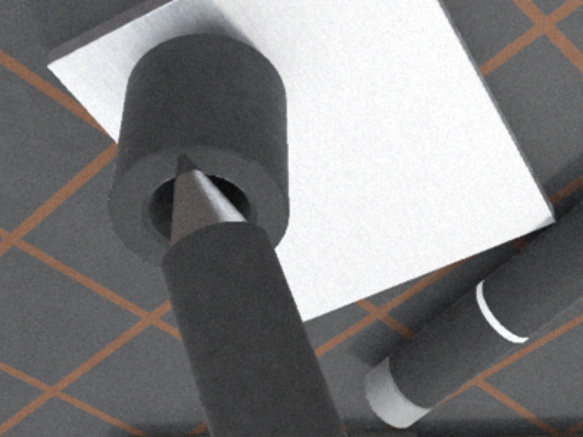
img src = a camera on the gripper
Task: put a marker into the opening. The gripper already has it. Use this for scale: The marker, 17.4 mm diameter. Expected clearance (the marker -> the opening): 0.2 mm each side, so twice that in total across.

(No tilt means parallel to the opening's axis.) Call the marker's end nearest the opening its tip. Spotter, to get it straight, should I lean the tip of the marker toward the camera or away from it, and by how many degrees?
Away from the camera, 7°
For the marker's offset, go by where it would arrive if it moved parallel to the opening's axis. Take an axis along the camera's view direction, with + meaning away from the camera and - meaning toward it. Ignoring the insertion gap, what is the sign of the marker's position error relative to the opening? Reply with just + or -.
-
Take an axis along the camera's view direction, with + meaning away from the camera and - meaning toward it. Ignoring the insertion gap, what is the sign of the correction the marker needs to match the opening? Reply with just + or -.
+
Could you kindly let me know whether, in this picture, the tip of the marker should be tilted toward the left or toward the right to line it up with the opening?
The tip should be tilted toward the right.
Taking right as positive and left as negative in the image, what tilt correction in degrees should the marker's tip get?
18°
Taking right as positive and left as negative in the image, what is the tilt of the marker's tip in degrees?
-18°
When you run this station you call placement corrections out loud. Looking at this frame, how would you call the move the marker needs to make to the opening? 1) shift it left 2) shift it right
2
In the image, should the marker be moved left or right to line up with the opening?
Right
